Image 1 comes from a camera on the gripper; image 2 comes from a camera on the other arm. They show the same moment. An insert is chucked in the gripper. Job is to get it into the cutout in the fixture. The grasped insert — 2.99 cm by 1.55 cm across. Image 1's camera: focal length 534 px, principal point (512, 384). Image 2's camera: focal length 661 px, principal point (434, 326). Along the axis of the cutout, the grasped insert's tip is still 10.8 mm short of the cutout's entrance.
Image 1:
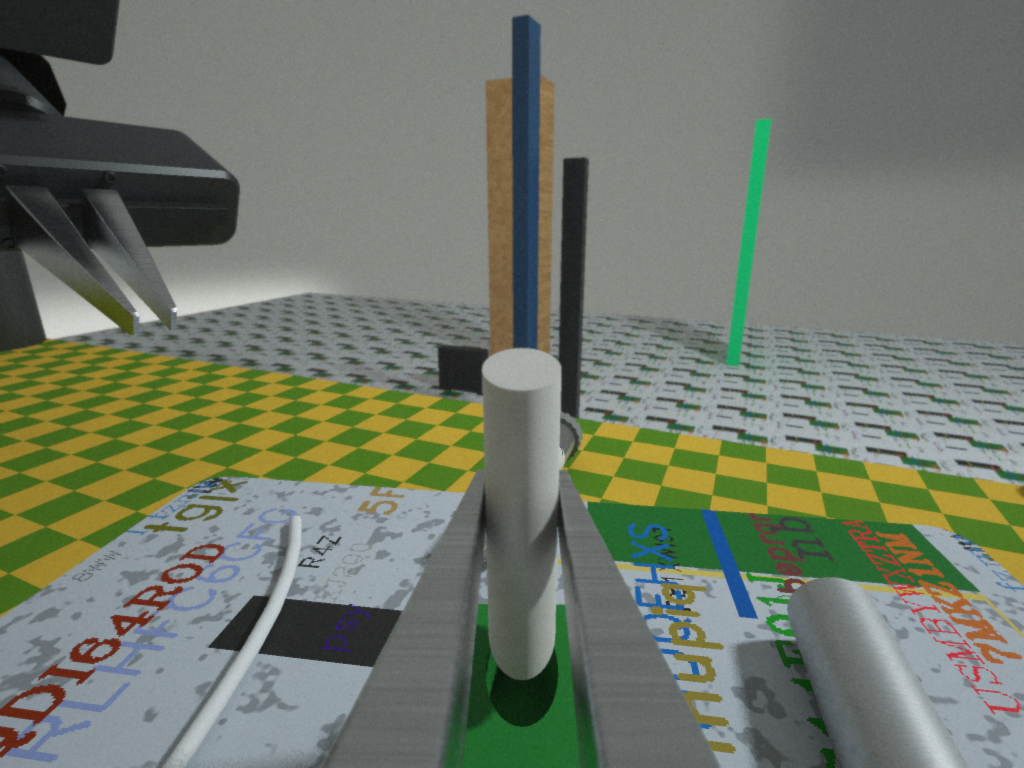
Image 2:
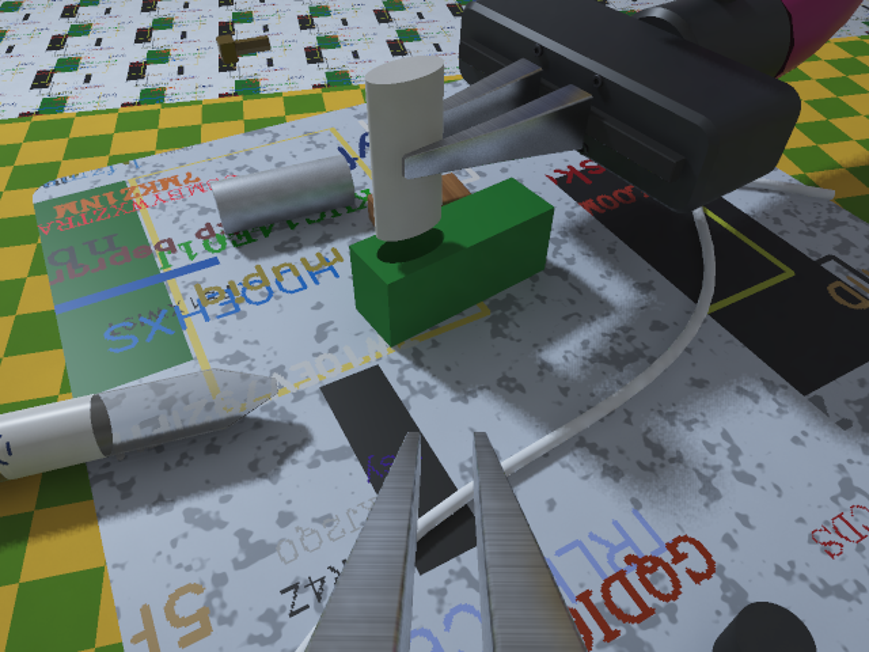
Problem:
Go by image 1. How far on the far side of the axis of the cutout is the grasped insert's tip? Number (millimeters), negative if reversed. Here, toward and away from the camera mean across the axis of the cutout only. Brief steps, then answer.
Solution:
Image 1: tip at (521, 627), cutout at (521, 666)
Image 2: tip at (409, 224), cutout at (411, 244)
Let g be the gap along the axis, d the offset away from image 1's camera, and s the offset to the right in image 1
s ≈ 0.0 mm
In image 1 it looks 8.1 mm out along the axis: 0.7 g + 0.72 d = 8.1
In image 2 it looks 8.1 mm out along the axis: 0.78 g - 0.34 d + 0.52 s = 8.1
Solving: g = 10.7 mm, d = 0.8 mm
So: 0.8
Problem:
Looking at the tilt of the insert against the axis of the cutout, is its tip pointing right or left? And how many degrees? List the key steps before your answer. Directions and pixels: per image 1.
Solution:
Tip at (521, 627)
50 mm back along its center line: (521, 429)
If it were straight, that would be at (522, 429)
The difference has a component of 0.6 px left
At about 4.86 px/mm, that's 0.6 / 4.86 = 0.1 mm
Its top leans asin(0.1 / 50) = 0° that way
So: 0 degrees
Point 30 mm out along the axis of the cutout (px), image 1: (522, 559)
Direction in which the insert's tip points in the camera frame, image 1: [0.01, 0.95, 0.31]
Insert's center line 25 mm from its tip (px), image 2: (407, 170)
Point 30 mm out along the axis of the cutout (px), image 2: (409, 182)
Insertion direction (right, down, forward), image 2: [-0.01, 0.70, 0.72]
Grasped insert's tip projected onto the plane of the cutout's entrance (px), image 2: (409, 245)
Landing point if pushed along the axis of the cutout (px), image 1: (521, 663)
